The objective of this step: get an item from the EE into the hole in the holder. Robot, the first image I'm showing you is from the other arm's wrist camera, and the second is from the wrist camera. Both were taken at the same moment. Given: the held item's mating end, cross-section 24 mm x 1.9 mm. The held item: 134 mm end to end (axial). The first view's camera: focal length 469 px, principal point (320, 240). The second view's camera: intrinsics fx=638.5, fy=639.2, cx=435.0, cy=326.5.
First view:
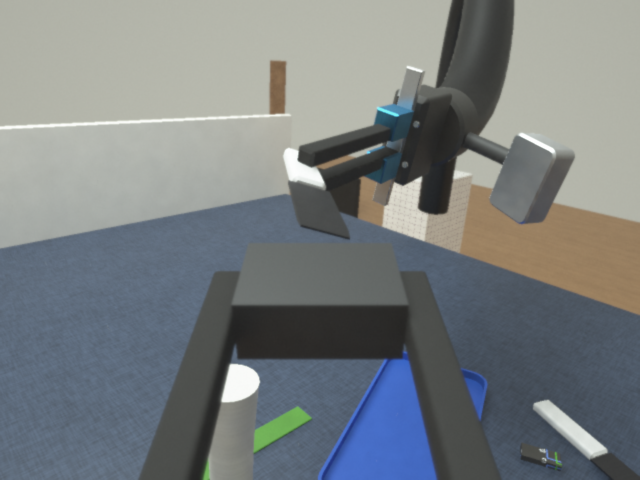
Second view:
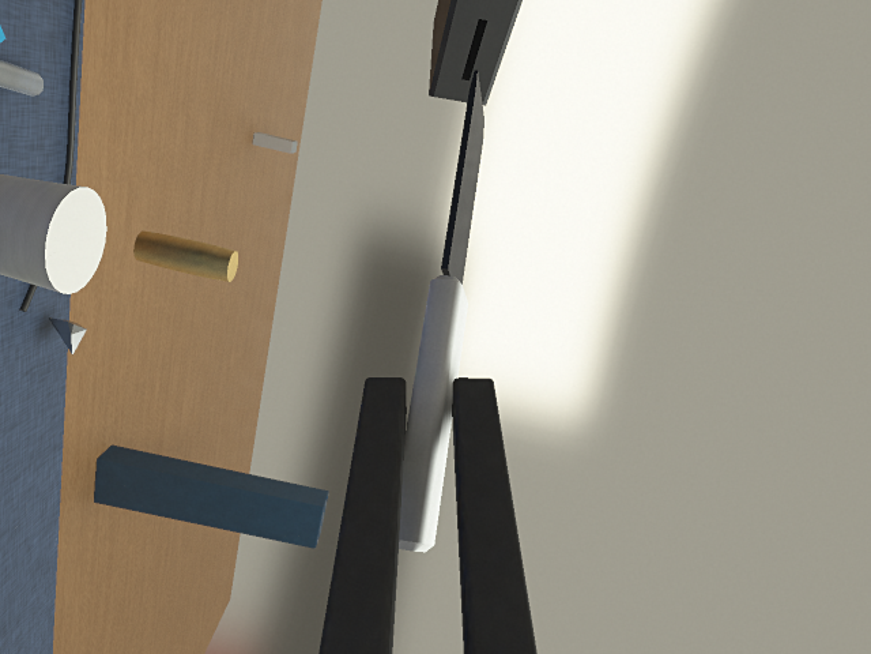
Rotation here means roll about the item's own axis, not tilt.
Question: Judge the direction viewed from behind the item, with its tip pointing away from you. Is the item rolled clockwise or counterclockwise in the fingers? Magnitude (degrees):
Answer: Counterclockwise, 10°
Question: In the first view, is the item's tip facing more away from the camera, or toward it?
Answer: Toward
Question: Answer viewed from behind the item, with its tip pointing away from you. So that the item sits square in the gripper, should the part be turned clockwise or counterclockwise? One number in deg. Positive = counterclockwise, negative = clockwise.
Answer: -10
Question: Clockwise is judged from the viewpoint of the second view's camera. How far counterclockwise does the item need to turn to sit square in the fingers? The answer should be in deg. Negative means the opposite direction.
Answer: -10
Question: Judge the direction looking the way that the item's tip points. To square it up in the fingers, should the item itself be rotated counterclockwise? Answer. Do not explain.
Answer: No
